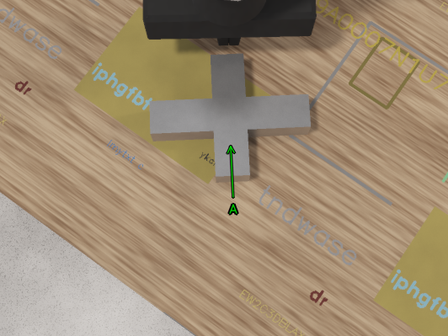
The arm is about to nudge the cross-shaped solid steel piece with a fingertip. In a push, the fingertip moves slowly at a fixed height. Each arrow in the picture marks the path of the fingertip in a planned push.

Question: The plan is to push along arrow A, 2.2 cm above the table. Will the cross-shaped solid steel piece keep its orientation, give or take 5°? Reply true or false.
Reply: true
